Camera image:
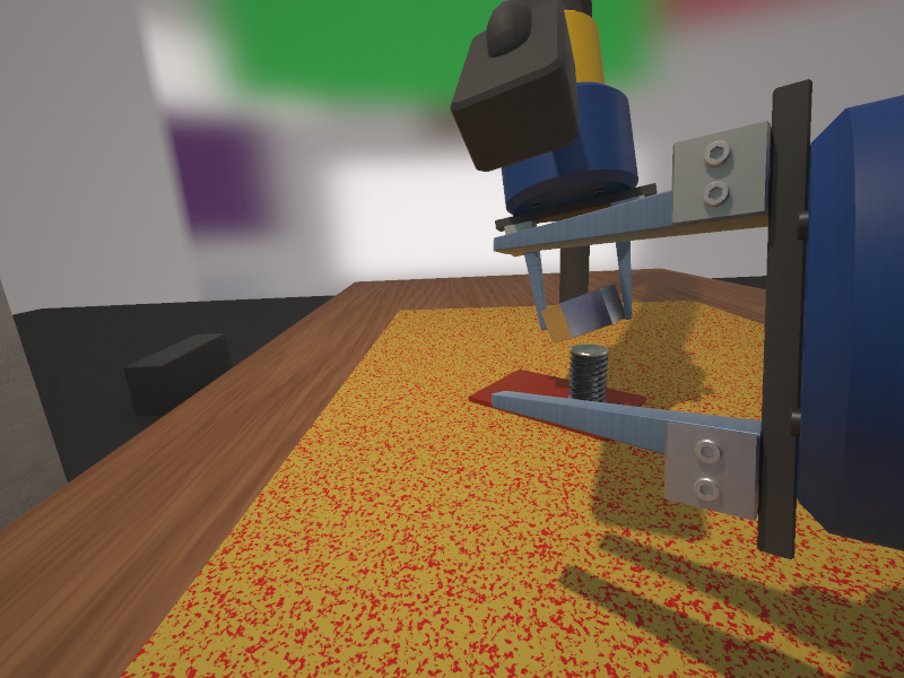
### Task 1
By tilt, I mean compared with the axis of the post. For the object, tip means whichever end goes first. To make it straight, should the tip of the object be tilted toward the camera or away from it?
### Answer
The tip should be tilted 11° away from the camera.
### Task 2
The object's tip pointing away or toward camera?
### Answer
toward
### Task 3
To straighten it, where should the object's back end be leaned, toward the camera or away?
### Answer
It should be leaned toward the camera.
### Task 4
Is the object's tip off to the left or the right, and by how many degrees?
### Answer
The right, 22°
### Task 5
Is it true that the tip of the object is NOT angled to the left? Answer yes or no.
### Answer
yes
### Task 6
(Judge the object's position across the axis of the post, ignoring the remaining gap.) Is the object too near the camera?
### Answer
Yes
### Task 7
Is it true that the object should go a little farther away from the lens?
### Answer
Yes
